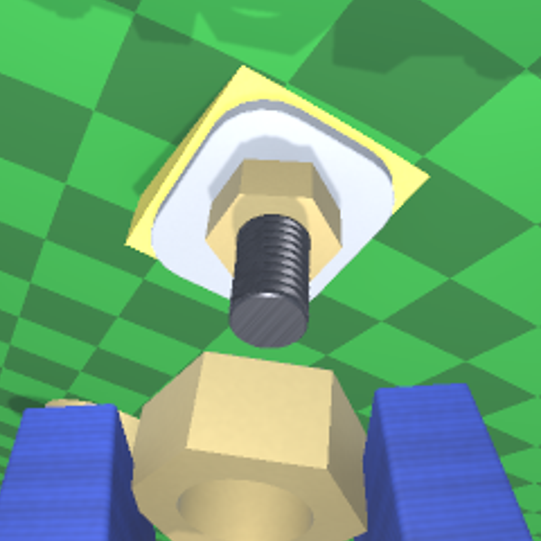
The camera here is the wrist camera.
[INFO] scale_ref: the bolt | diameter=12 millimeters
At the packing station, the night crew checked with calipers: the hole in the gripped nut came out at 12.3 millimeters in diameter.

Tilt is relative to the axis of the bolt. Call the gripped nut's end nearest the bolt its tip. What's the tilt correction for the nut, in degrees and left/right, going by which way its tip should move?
3° left
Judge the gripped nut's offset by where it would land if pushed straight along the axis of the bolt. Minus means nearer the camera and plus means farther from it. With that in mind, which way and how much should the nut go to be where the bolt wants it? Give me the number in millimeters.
+18.9 mm
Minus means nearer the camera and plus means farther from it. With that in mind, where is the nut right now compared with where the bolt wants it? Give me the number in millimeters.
-18.9 mm
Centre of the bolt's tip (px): (268, 323)
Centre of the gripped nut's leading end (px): (257, 421)
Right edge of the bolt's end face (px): (308, 326)
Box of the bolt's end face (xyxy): [228, 294, 308, 350]
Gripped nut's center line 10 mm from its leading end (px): (245, 512)
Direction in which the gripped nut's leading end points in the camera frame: [0.11, -0.79, 0.61]
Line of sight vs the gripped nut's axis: 55°
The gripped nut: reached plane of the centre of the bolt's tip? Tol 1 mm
No
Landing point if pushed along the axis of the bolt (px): (271, 219)
